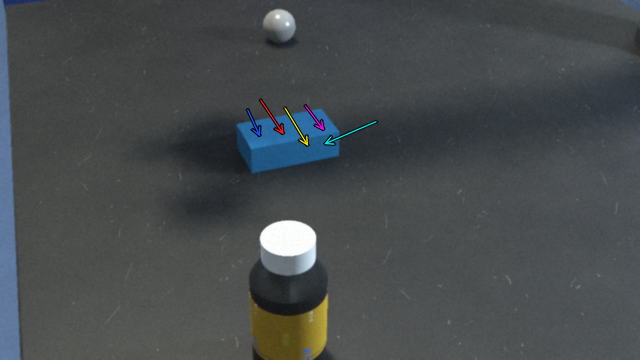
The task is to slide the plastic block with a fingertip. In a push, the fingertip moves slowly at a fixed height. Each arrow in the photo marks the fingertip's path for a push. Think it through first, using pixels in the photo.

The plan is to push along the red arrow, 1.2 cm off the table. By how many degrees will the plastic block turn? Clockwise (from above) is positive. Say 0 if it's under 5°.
Center of mass: [287, 140]
Path: [260, 99] to [282, 133]
Looking along the push, its line passes 0.1 cm right of the center of mass.
That leaves almost no lever to turn it.
Answer: 0
